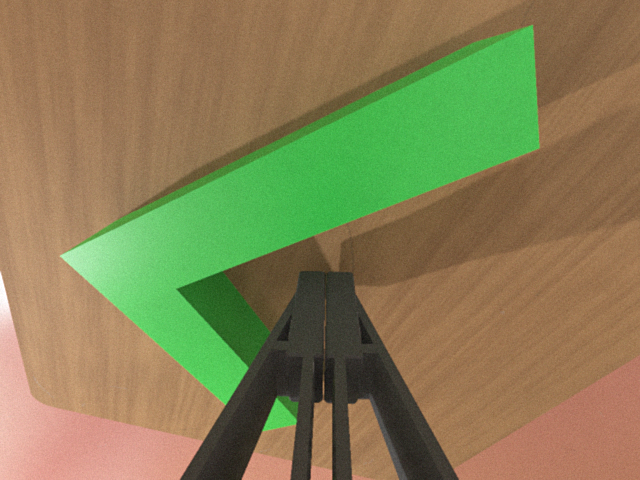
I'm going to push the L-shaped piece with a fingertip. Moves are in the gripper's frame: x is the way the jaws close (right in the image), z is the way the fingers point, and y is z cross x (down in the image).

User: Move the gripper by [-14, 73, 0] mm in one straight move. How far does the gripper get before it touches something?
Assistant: About 31 mm
